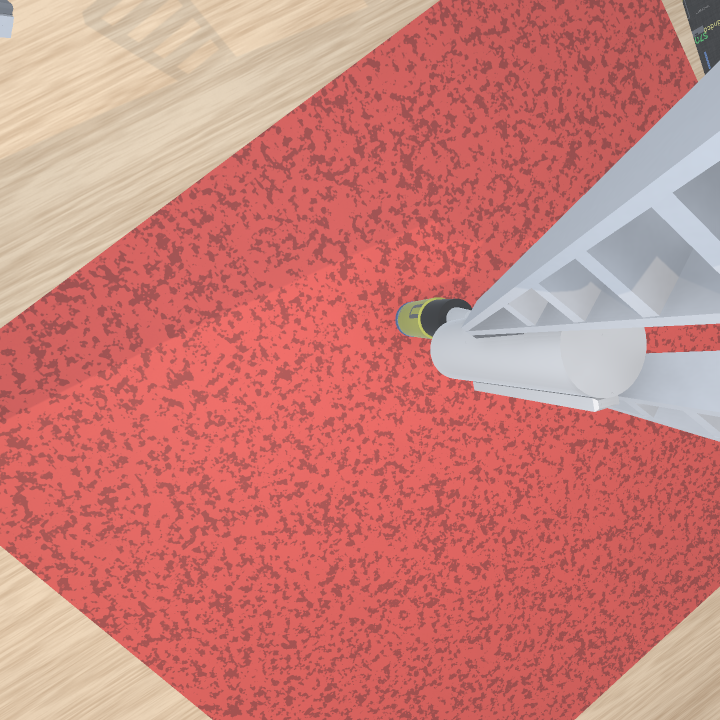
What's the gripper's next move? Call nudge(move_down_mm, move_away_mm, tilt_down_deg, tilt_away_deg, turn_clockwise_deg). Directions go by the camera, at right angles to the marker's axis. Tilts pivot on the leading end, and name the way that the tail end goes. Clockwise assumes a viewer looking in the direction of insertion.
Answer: nudge(-10.4, 5.1, 6, -4, 0)
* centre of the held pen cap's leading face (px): [456, 349]
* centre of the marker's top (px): [471, 317]
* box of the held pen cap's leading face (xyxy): [429, 320, 482, 378]
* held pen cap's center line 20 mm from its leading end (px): [498, 348]
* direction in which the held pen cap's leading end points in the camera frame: [-0.23, -0.01, 0.97]
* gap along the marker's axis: 2.6 mm
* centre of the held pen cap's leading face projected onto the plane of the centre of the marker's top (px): [453, 348]
